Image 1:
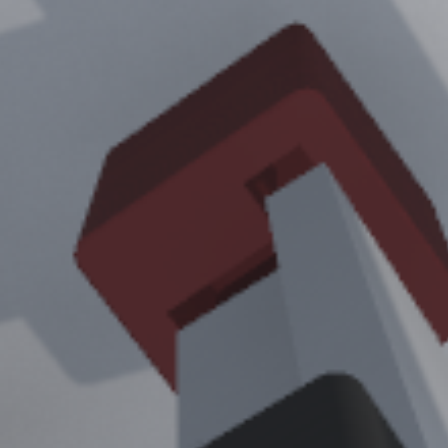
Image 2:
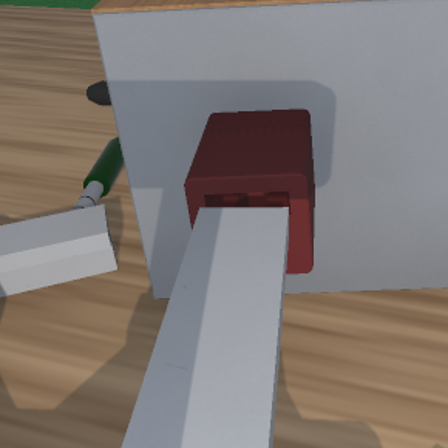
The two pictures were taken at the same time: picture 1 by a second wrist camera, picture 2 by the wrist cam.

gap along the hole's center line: 9 mm
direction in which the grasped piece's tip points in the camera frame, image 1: [-0.01, -0.27, 0.96]
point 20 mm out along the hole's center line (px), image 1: (276, 361)
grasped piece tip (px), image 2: (246, 245)
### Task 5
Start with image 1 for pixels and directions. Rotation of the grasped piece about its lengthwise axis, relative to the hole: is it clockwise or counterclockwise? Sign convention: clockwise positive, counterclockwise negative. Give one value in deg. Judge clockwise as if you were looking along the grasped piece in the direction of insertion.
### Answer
3
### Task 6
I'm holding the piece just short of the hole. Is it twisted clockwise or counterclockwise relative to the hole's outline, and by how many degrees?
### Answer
Clockwise, 3 degrees.
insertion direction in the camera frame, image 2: [0.00, -0.48, 0.88]
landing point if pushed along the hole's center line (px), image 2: (250, 223)
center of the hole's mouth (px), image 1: (273, 286)
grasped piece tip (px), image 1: (289, 308)
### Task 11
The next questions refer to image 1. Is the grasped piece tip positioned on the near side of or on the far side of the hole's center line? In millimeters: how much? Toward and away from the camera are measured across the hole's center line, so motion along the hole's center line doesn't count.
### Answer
near side, 1 mm
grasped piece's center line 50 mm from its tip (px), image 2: (214, 423)
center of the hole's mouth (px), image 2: (250, 228)
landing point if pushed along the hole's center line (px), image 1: (287, 278)
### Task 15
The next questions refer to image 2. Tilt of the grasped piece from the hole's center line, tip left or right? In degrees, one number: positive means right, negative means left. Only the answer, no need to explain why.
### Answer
0
